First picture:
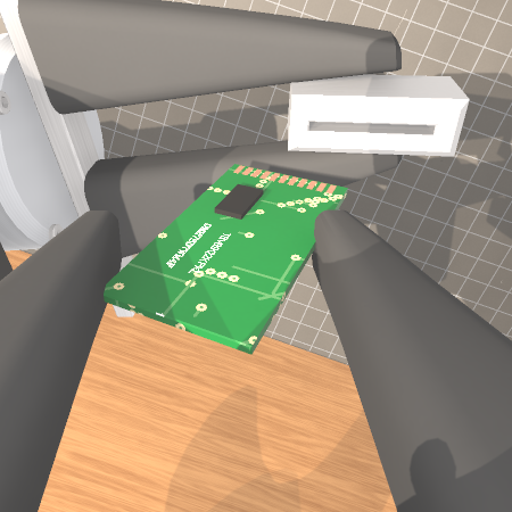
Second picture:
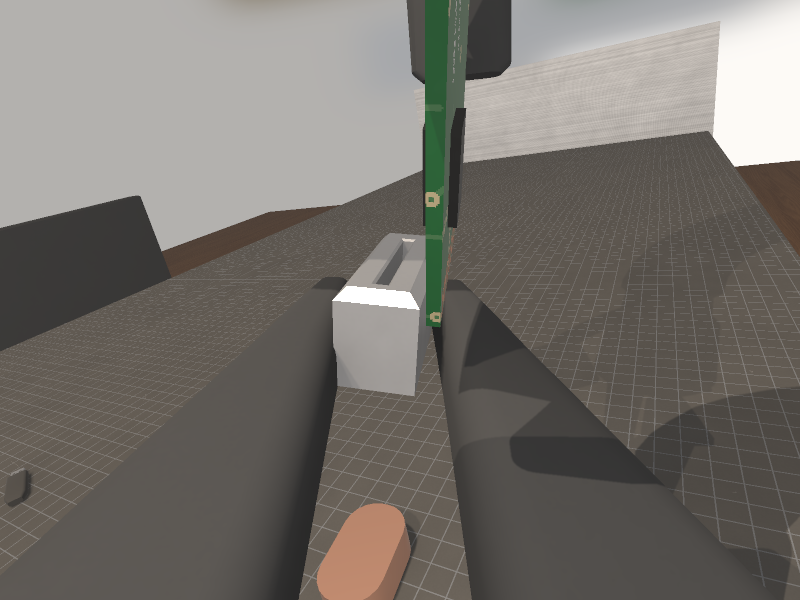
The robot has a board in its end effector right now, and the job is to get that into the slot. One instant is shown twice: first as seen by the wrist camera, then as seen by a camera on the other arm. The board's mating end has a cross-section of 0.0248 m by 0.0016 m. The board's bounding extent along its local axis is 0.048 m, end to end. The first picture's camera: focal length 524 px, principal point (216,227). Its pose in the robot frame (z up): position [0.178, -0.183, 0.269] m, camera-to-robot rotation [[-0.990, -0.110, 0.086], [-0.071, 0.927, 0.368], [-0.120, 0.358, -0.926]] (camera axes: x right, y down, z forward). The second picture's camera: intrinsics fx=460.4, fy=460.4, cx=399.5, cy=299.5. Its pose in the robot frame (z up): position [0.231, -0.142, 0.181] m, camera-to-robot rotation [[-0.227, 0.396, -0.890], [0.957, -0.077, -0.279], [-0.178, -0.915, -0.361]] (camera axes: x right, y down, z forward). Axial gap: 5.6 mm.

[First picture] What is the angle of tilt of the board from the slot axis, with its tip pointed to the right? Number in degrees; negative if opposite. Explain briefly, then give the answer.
Tip at (288,178)
30 mm back along its center line: (226,253)
If it were straight, that would be at (290,266)
The difference has a component of 61.2 px to the left
At about 6.05 px/mm, that's 61.2 / 6.05 = 10.1 mm
Its rear end leans asin(10.1 / 30) = 20° that way, so its tip points to the right
Answer: +20
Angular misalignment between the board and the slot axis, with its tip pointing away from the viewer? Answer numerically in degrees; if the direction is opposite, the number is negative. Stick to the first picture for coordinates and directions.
+6
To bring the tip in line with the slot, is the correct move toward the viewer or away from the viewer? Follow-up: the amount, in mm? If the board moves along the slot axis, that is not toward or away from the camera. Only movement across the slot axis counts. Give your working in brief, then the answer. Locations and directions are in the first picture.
The first picture: tip at (288,178), slot at (371,129)
The second picture: tip at (444,260), slot at (396,258)
Let g be the gap along the axis, d the offset away from the first picture's camera, and s the offset to the right in the first picture
s ≈ -18.0 mm
In the first picture it looks 3.5 mm out along the axis: 0.42 g + 0.89 d + 0.17 s = 3.5
In the second picture it looks 0.0 mm out along the axis: 0.95 g + 0.03 d + 0.3 s = 0.0
Solving: g = 5.5 mm, d = 4.8 mm
Answer: 4.8 mm toward
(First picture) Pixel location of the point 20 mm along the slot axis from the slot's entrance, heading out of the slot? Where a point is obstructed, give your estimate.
(387,174)
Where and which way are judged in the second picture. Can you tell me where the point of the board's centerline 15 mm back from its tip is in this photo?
(448,151)
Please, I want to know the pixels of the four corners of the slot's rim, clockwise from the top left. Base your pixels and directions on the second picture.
(403,239), (413,240), (388,284), (374,282)
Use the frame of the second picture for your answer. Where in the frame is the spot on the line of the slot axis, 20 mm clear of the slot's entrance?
(401,134)
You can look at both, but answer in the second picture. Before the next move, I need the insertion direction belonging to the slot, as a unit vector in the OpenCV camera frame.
[-0.04, 0.92, 0.39]
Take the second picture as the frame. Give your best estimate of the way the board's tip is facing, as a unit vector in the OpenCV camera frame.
[0.04, 0.73, 0.68]
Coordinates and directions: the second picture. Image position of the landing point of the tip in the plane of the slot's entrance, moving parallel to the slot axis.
(441,299)
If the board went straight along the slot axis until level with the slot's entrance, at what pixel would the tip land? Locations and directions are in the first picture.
(288,166)
